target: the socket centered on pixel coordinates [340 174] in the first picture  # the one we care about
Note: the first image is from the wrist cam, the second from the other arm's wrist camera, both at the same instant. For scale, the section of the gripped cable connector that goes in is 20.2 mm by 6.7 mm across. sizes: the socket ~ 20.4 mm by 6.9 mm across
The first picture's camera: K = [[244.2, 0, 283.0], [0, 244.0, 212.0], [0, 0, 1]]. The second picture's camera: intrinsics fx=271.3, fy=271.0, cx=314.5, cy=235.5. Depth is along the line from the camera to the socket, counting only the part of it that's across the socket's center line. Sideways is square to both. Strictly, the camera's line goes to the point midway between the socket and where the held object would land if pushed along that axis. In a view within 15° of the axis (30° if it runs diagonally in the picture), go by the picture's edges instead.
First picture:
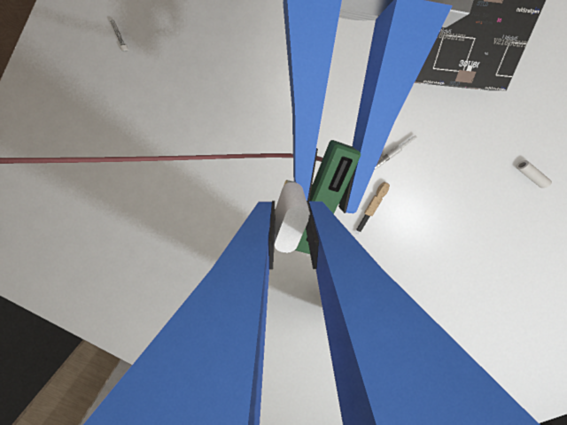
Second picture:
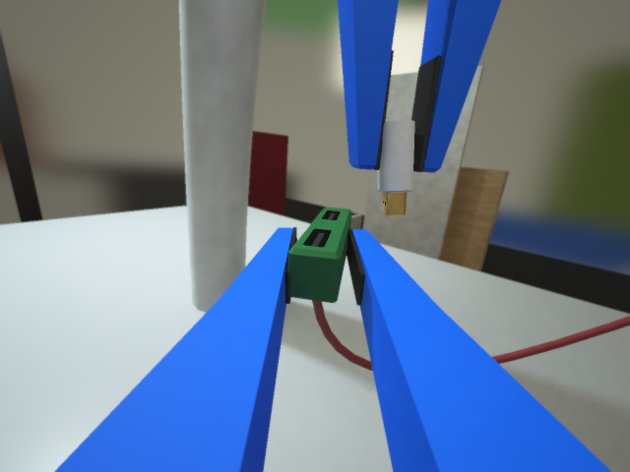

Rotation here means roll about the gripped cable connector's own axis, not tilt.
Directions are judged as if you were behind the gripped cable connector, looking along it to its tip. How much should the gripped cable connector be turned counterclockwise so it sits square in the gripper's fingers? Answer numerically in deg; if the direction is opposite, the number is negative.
17
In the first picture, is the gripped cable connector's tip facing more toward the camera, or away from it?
Away
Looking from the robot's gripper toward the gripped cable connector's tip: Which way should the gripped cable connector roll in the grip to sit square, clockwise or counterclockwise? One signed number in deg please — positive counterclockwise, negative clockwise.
17
